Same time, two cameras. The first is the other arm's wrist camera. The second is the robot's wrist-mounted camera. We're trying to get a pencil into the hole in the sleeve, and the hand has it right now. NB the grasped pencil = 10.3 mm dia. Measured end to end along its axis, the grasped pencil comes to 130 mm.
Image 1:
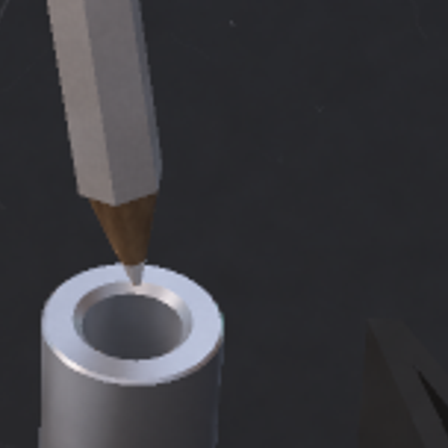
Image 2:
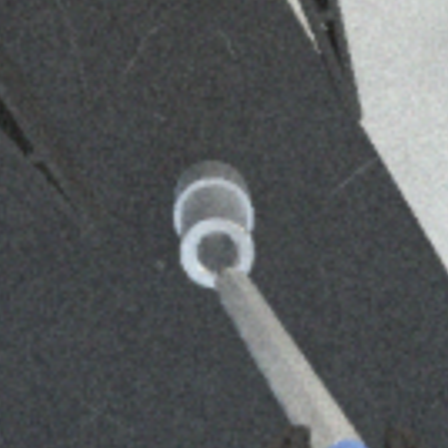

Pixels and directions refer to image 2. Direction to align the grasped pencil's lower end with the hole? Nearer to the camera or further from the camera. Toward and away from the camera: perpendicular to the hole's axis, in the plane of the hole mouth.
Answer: Nearer
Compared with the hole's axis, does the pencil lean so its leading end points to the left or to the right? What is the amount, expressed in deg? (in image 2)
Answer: 10° left
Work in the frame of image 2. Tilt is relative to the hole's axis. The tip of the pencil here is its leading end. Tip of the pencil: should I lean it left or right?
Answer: Right.
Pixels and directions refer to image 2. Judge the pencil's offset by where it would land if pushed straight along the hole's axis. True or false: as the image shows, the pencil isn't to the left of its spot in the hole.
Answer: True
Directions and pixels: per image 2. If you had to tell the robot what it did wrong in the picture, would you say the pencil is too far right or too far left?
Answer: I'd say it's too far right.
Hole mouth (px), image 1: (132, 319)
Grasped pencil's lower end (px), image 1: (136, 283)
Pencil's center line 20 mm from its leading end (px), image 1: (114, 137)
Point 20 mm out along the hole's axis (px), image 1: (138, 178)
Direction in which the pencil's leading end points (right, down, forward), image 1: [0.15, 0.89, 0.44]
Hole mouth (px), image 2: (217, 254)
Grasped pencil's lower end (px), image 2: (221, 268)
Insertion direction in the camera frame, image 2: [-0.13, -0.47, 0.87]
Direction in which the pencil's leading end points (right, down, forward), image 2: [-0.30, -0.46, 0.84]
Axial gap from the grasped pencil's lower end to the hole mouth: 2.4 mm
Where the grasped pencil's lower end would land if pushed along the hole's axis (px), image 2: (220, 265)
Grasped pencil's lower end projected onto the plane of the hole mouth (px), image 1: (136, 299)
